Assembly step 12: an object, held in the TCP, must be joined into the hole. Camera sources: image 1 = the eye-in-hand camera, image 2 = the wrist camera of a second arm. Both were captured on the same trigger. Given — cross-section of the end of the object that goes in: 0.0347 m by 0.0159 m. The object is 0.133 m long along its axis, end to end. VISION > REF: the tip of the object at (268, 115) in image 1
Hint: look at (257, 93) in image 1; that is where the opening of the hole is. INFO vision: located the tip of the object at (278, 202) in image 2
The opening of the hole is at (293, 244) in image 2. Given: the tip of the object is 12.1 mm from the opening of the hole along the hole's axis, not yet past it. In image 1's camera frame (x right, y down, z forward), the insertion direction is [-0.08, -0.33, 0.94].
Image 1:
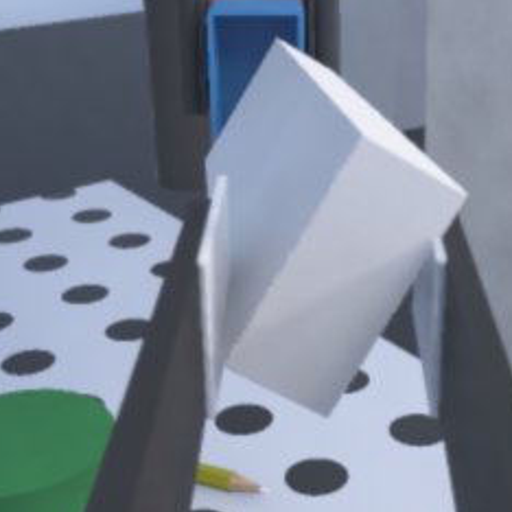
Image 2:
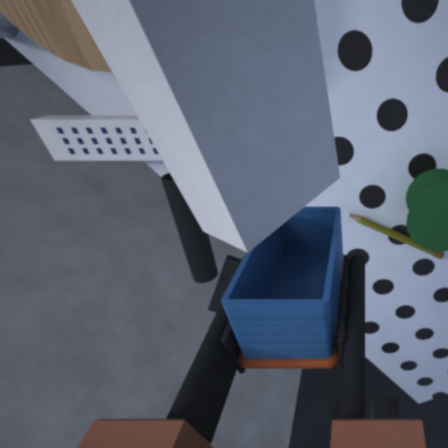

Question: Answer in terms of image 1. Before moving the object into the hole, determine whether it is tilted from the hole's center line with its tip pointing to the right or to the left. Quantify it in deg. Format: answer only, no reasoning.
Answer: left, 4 degrees
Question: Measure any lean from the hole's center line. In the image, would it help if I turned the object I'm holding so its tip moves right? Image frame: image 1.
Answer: Yes
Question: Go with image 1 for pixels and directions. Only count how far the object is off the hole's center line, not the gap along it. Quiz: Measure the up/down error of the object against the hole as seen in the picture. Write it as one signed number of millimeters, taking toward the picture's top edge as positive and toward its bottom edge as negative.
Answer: -2.7 mm
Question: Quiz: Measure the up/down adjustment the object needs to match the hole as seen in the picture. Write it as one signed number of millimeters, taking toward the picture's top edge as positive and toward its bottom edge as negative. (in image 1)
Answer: +2.7 mm
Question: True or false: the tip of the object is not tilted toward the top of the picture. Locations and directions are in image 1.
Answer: True
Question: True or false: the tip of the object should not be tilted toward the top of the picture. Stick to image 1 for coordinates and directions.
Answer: False
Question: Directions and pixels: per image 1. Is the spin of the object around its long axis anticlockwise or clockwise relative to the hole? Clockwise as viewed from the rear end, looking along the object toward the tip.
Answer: clockwise
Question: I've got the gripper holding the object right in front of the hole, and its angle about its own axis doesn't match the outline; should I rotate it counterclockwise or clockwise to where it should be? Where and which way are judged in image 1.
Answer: Rotate it 32° counterclockwise.
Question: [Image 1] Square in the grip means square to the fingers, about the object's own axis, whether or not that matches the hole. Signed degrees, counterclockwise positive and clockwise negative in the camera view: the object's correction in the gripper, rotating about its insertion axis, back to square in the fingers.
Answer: 31°
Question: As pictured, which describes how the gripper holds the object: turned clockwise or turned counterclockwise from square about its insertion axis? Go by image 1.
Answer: It's held turned clockwise from square.
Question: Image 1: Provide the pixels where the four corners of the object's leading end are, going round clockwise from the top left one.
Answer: (276, 38), (332, 71), (261, 191), (205, 160)
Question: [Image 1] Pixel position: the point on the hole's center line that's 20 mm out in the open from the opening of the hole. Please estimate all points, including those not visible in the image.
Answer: (256, 113)
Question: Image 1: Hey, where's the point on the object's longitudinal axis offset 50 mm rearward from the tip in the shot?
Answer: (286, 155)
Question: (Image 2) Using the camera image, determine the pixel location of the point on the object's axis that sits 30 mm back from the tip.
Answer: (238, 78)
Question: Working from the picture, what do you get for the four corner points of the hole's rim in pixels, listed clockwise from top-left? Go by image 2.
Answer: (273, 208), (336, 208), (322, 299), (227, 299)
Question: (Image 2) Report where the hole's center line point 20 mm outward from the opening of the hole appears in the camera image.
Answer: (281, 179)
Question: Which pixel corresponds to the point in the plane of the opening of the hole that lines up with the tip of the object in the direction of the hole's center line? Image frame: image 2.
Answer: (285, 239)
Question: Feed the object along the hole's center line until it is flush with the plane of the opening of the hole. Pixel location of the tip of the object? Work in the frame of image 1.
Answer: (268, 103)
